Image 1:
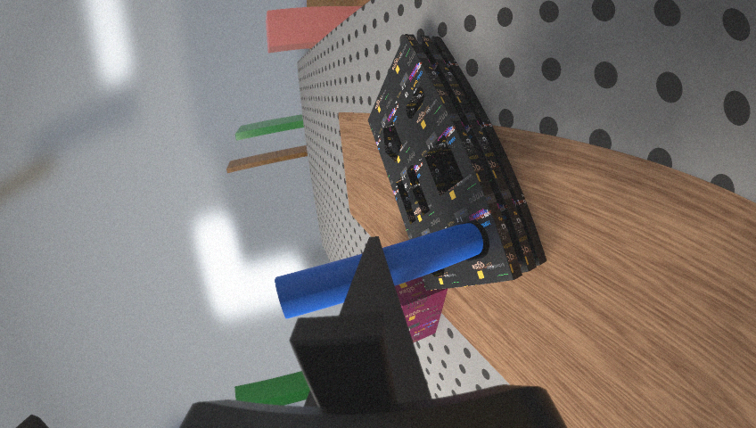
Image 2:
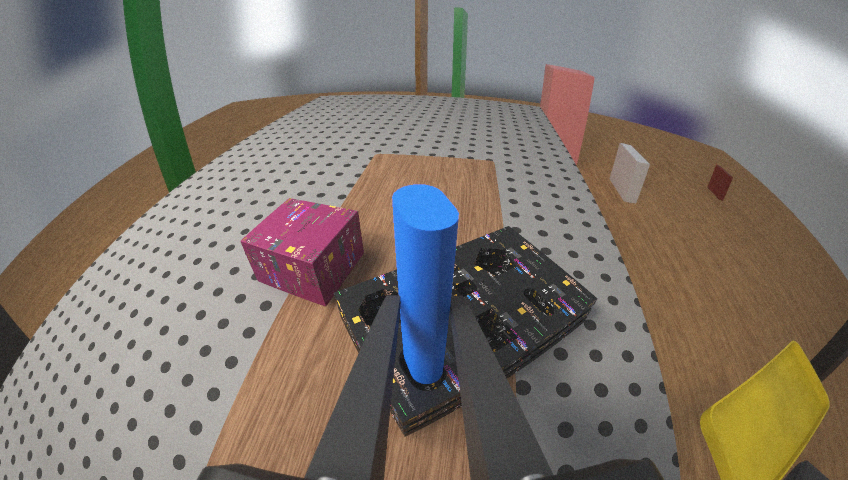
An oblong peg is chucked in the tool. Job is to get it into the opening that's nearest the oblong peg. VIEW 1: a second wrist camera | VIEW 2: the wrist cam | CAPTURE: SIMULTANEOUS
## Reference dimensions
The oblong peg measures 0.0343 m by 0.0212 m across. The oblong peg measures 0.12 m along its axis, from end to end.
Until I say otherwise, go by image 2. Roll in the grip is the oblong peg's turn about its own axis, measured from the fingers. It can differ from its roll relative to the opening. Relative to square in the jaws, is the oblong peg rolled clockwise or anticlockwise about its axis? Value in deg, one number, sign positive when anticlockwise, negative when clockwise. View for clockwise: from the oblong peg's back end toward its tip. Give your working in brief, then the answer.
Across its tip, its midline runs from (407, 366) to (437, 356)
Square in the fingers, that would run from (406, 361) to (439, 361)
So it's rolled about 20° anticlockwise
=> 20
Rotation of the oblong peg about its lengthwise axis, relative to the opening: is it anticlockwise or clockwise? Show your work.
Across its tip, its midline runs from (407, 366) to (437, 356)
Matched to the opening, that would run from (408, 368) to (436, 354)
So it's rolled about 10° clockwise
=> Clockwise
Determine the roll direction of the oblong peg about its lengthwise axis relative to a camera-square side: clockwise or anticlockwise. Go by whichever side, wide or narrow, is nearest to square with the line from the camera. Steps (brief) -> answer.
Across its tip, its midline runs from (407, 366) to (437, 356)
Square to the camera, that would run from (406, 361) to (439, 361)
So it's rolled about 21° anticlockwise
=> Anticlockwise
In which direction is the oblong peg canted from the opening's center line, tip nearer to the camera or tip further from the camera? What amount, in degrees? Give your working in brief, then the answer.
If it were straight, the oblong peg would be seen about 29° from end-on
It's seen about 29° from end-on
Its back end leans 29 - 29 = 0°
=> 0°
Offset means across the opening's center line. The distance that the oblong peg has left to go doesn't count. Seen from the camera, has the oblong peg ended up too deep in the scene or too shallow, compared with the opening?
Too deep
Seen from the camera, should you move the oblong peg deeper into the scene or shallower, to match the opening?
Shallower
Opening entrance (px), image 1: (470, 241)
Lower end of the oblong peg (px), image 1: (466, 239)
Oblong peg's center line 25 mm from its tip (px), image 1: (435, 250)
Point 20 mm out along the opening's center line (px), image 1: (446, 250)
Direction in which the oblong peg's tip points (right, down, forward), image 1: [0.92, -0.22, 0.33]
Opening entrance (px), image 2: (422, 366)
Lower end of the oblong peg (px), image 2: (422, 361)
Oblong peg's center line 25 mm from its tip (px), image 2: (423, 341)
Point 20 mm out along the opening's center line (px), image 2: (422, 351)
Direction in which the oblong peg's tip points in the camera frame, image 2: [0.00, 0.79, 0.62]
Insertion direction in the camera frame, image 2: [0.00, 0.79, 0.62]
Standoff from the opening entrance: 1.1 mm
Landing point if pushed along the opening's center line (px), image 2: (422, 362)
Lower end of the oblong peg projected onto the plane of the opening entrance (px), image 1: (467, 239)
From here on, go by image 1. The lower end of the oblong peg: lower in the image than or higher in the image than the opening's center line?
Higher
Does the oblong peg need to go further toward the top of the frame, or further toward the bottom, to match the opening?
Further toward the bottom
